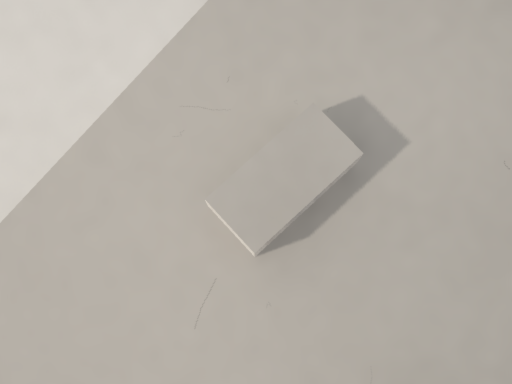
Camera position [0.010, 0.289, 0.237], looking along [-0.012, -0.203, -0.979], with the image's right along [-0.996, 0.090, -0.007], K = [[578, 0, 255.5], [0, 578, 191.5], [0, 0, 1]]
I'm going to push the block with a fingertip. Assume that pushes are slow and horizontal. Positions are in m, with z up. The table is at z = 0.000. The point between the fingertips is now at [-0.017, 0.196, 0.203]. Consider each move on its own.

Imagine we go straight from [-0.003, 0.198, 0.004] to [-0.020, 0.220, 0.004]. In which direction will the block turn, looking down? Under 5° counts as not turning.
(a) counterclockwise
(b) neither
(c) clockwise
c

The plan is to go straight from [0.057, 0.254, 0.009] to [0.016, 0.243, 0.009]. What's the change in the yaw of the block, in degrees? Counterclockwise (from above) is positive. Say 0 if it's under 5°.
0

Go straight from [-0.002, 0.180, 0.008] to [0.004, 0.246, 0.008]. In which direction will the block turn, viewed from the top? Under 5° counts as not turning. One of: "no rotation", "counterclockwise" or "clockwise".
counterclockwise

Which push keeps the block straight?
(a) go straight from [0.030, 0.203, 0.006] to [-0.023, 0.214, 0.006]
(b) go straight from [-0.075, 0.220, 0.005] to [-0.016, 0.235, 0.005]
(b)

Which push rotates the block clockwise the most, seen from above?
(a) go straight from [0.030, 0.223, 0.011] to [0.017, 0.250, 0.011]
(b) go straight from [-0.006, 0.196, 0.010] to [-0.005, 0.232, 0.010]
(b)
